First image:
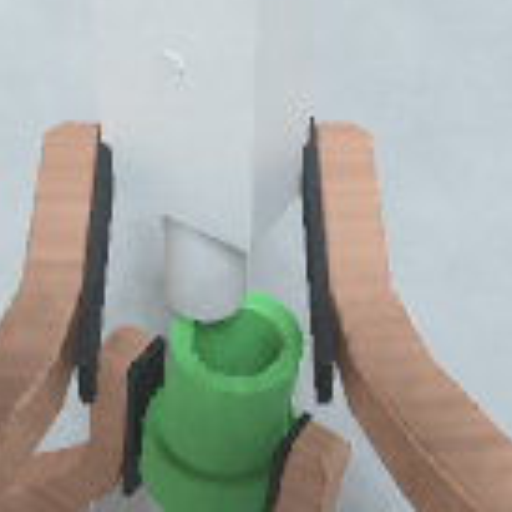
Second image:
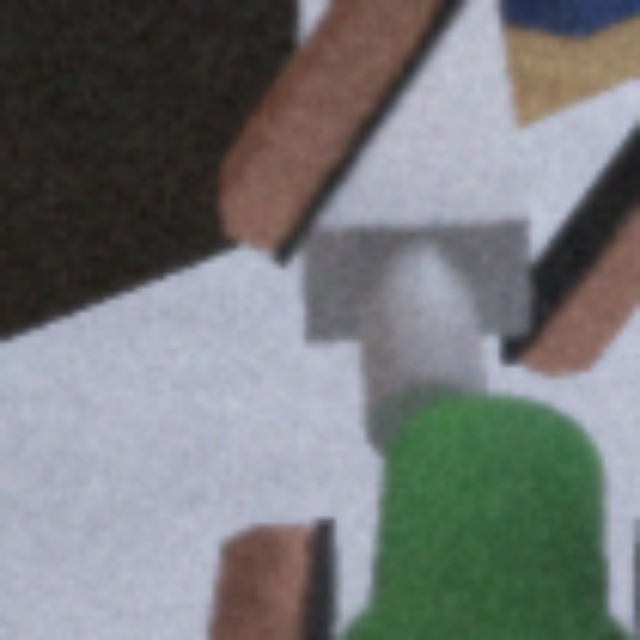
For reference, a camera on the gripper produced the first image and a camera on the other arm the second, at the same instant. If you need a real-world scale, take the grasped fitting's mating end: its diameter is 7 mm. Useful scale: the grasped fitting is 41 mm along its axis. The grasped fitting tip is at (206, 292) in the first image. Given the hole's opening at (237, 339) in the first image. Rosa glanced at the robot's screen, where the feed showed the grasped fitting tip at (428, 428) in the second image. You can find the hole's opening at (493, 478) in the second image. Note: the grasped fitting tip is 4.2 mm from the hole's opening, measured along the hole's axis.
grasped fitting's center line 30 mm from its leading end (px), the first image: (203, 29)
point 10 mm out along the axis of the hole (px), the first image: (248, 271)
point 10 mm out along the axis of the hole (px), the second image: (497, 363)
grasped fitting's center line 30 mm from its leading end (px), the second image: (405, 135)
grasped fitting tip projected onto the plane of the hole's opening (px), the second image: (424, 478)
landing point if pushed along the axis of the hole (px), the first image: (202, 320)

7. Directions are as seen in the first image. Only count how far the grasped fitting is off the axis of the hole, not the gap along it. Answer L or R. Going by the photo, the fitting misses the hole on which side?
L

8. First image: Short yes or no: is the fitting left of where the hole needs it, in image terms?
Yes

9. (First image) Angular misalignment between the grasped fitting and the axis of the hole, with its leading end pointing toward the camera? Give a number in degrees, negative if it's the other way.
2

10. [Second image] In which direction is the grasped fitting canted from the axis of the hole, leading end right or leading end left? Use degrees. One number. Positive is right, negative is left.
6
